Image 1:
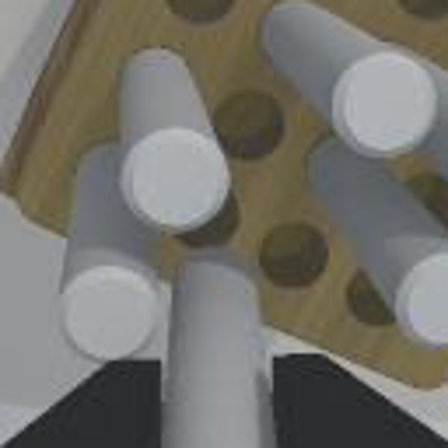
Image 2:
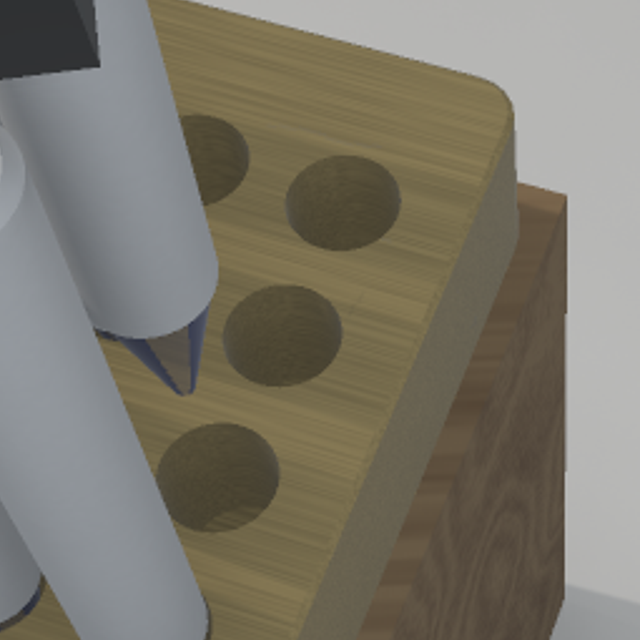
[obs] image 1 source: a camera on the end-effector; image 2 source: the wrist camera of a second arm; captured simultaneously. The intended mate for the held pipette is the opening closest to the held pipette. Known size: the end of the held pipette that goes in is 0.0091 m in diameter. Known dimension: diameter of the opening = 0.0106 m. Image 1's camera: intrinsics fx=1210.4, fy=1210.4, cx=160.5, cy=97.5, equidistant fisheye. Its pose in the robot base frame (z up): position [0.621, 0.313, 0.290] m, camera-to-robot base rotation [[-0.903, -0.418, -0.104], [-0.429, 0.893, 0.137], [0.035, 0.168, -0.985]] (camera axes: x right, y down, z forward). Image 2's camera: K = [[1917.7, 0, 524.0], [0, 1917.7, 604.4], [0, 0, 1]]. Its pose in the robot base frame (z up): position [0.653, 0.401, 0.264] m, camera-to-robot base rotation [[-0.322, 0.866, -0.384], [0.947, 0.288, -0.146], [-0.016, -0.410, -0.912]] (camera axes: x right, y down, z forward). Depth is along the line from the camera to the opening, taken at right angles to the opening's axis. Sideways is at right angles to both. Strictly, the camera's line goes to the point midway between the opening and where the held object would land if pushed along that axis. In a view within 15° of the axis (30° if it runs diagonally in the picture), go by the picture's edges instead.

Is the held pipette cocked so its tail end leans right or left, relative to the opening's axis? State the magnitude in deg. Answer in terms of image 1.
4° left
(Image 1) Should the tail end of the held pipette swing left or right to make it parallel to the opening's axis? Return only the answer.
right
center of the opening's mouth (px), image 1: (204, 215)
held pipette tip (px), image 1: (212, 243)
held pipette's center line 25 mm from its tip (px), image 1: (214, 309)
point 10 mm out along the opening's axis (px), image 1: (209, 234)
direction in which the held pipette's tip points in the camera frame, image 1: [0.03, -0.18, 0.98]
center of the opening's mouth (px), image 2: (217, 477)
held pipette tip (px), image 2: (184, 385)
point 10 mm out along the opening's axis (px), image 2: (197, 418)
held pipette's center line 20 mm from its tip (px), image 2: (137, 250)
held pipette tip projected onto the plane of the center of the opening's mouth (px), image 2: (215, 476)
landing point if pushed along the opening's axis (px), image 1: (204, 214)
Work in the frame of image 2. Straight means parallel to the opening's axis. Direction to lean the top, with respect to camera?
Away from the camera.
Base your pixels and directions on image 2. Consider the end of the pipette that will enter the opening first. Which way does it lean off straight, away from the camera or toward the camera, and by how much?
Away from the camera, 4°
